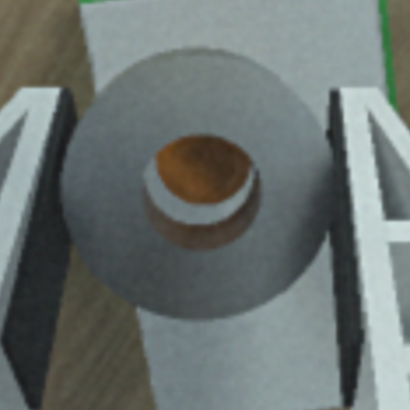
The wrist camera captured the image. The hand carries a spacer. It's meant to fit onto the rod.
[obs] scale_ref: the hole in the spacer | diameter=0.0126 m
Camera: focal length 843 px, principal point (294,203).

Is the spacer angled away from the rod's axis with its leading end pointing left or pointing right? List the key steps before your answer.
Leading end at (199,172)
10 mm back along its center line: (202,194)
If it were straight, that would be at (192,194)
The difference has a component of 9.5 px right
At about 9.6 px/mm, that's 9.5 / 9.6 = 1.0 mm
Its back end leans asin(1.0 / 10) = 6° that way, so its leading end points left
=> Left
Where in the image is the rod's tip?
(202,162)
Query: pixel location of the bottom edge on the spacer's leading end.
(202,288)
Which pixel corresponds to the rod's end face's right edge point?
(235,162)
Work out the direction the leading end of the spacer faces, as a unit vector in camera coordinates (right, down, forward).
[-0.14, -0.26, 0.96]
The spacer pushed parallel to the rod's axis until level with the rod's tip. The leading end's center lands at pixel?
(202,162)
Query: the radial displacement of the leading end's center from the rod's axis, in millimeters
0.0 mm
